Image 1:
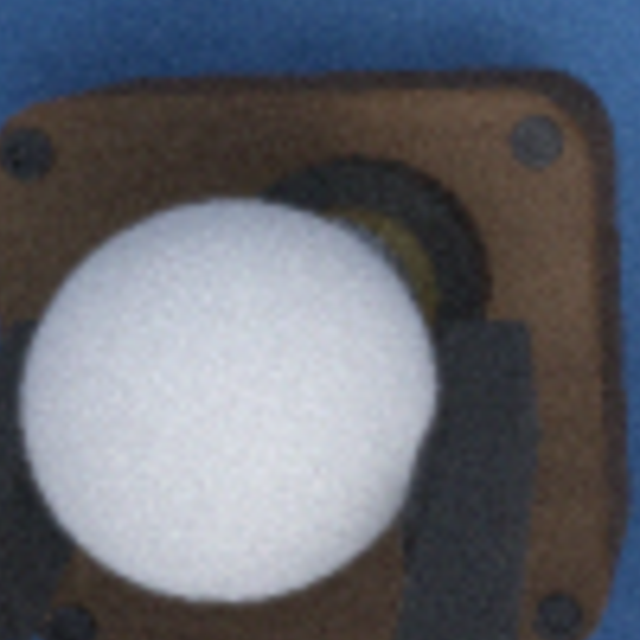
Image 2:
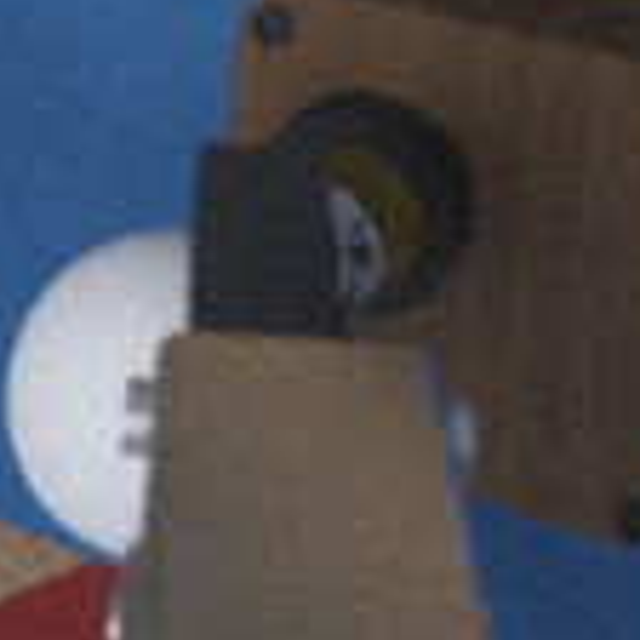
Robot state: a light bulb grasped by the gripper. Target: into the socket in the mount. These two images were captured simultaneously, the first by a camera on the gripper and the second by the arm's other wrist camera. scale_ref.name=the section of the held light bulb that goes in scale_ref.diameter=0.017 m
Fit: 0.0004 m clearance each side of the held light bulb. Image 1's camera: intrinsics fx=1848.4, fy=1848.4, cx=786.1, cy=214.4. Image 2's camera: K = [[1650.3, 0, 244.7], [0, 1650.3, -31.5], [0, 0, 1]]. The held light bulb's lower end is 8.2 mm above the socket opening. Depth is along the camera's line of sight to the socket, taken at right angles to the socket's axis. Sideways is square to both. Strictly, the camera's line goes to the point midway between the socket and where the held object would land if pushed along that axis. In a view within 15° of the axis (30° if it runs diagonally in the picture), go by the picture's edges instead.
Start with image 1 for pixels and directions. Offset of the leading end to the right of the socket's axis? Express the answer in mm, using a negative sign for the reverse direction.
0.2
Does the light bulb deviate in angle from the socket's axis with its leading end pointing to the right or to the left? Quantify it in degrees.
left, 2 degrees
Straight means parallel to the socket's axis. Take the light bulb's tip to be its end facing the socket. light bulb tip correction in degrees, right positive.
2
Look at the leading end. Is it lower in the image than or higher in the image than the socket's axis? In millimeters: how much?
higher, 1.0 mm
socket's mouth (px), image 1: (349, 294)
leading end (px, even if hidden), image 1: (330, 302)
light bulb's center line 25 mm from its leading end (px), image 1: (269, 364)
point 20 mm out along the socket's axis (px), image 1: (297, 340)
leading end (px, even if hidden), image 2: (315, 242)
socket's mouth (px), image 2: (350, 215)
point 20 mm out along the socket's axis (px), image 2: (281, 293)
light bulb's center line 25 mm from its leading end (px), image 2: (220, 340)
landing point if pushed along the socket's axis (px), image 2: (342, 212)
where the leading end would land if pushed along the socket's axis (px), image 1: (350, 285)
